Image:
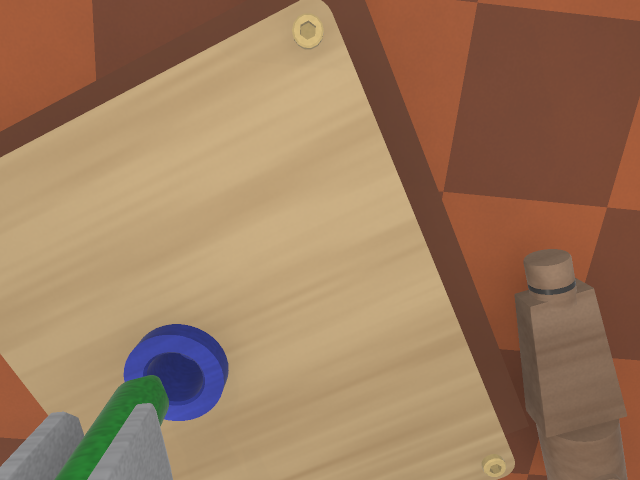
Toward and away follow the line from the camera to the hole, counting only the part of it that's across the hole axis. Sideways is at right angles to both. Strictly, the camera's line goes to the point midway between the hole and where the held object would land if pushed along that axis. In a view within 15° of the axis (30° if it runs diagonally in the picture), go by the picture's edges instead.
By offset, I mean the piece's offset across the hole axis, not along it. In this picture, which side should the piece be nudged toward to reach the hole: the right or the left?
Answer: It should be nudged toward the right.

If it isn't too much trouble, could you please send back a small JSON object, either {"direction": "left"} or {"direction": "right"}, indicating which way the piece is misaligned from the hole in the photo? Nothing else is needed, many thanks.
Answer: {"direction": "left"}

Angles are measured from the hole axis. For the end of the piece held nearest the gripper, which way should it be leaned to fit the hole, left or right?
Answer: left

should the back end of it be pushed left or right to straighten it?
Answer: left
